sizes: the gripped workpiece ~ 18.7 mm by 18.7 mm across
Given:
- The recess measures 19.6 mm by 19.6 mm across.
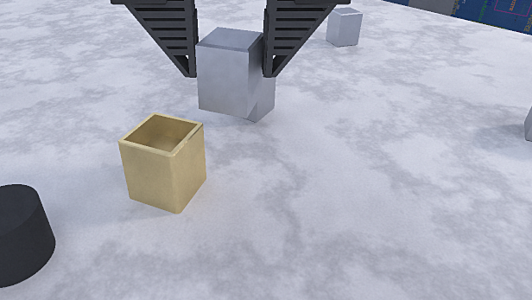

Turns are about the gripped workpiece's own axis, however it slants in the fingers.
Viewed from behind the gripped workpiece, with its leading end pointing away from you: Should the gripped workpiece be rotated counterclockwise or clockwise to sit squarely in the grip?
counterclockwise
